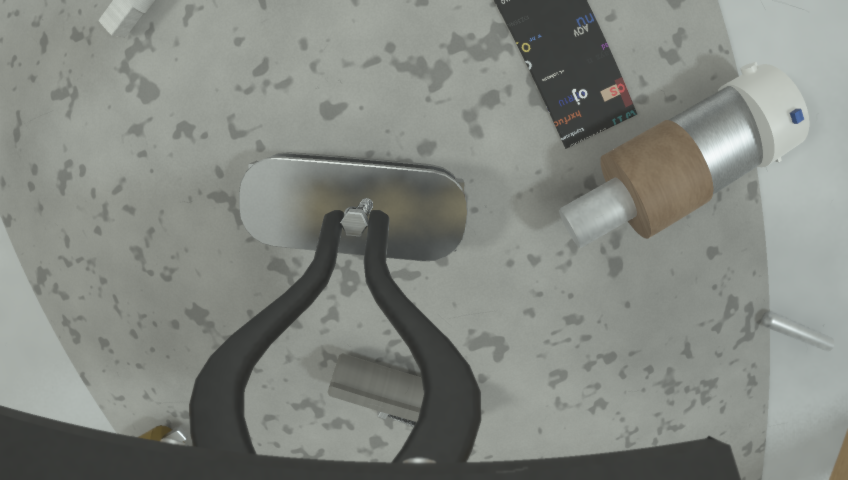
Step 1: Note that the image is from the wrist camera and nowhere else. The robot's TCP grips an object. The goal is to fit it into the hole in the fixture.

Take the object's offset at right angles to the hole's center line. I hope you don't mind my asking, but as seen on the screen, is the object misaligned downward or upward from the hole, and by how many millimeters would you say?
Upward, 9.0 mm
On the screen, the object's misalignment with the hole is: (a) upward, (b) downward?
(a) upward
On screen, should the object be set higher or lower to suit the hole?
lower
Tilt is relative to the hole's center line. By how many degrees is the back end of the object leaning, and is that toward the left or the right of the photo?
2.0°, toward the left.
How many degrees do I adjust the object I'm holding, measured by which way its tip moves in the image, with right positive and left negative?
-2.0°
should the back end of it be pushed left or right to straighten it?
right
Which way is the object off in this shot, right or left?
It's off to the right.
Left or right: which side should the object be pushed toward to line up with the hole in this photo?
left
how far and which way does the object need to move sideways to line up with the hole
7.8 mm left
